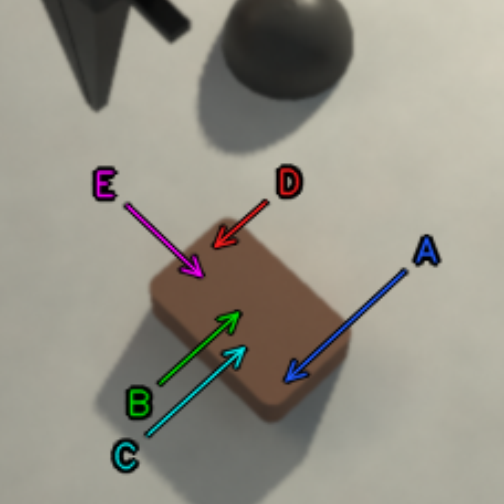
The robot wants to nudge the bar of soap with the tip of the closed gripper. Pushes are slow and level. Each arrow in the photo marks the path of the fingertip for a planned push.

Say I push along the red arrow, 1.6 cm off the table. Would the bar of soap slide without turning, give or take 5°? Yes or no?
No
